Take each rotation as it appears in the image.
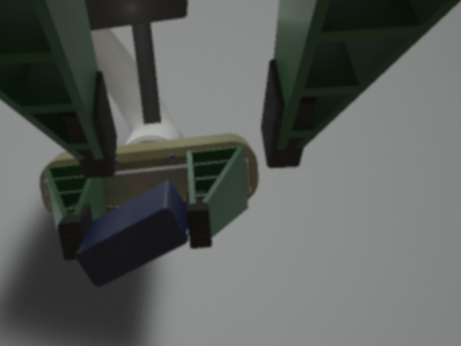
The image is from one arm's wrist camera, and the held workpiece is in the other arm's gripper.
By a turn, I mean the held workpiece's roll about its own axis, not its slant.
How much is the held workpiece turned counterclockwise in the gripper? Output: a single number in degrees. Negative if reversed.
+23
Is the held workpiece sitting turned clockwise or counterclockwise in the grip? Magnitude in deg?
23° counterclockwise
